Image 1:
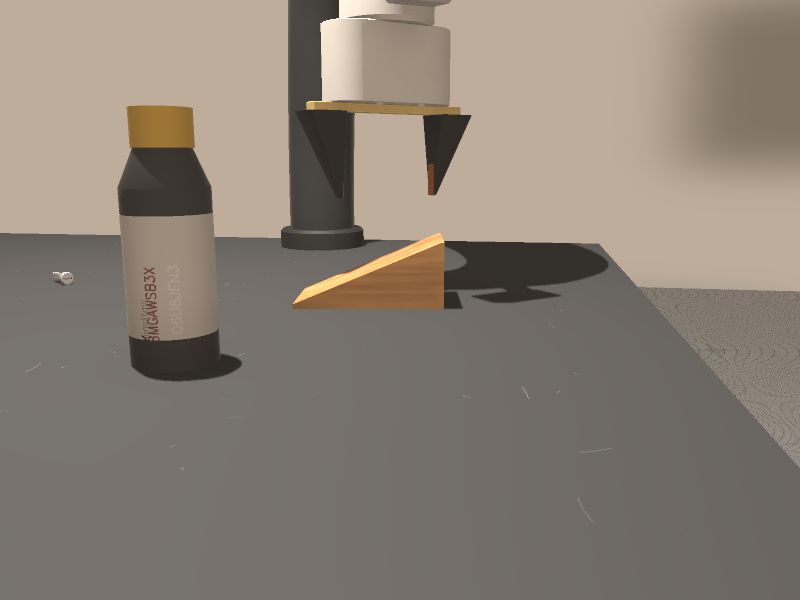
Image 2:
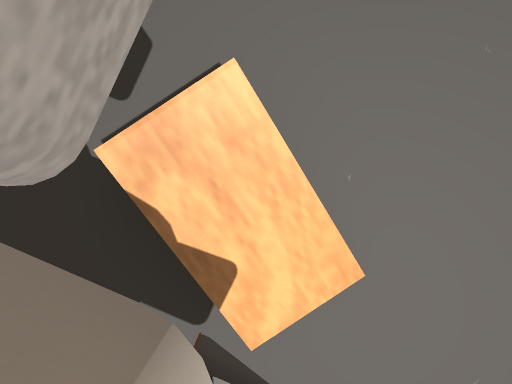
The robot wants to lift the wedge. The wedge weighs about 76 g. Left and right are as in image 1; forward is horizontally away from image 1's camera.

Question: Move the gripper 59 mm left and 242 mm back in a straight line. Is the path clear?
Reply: No
